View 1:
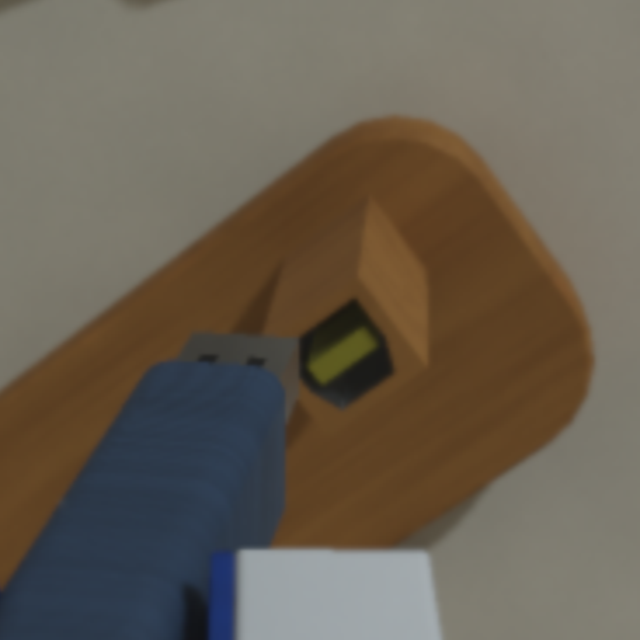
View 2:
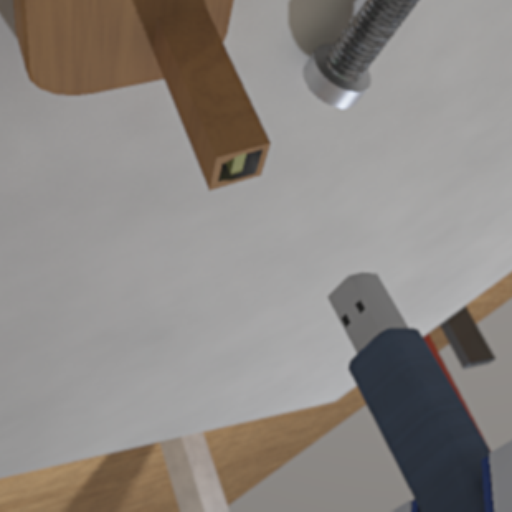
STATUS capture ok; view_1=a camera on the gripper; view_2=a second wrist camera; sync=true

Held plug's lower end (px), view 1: [246, 379]
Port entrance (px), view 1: [342, 358]
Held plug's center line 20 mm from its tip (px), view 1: [189, 491]
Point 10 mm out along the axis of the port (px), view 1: [337, 391]
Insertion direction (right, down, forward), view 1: [0.11, -0.38, 0.92]
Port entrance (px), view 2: [239, 167]
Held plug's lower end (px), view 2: [349, 286]
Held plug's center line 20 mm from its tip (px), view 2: [407, 390]
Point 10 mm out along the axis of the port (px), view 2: [259, 211]
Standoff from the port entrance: 29 mm
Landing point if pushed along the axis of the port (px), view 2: [284, 152]
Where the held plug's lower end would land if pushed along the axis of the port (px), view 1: [276, 282]

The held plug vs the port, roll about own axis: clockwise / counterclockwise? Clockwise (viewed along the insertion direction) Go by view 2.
Clockwise

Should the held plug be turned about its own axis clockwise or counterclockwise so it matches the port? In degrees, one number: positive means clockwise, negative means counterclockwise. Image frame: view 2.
-38

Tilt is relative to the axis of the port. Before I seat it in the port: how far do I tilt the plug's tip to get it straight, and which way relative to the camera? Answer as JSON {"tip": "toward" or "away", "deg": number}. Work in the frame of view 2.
{"tip": "toward", "deg": 6}

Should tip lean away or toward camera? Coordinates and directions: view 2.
toward

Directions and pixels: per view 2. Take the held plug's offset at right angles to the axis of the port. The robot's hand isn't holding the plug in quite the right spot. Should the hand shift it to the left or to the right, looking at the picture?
It should shift it to the left.

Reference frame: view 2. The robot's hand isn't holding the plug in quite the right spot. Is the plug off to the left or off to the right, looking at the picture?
It's off to the right.

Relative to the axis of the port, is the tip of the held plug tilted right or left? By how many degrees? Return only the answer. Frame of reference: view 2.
3° left

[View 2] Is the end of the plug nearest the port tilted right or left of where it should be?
left

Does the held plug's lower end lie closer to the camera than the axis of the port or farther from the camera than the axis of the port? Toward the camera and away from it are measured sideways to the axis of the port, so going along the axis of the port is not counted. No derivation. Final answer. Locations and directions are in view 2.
Farther

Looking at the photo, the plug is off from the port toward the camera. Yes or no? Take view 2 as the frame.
No
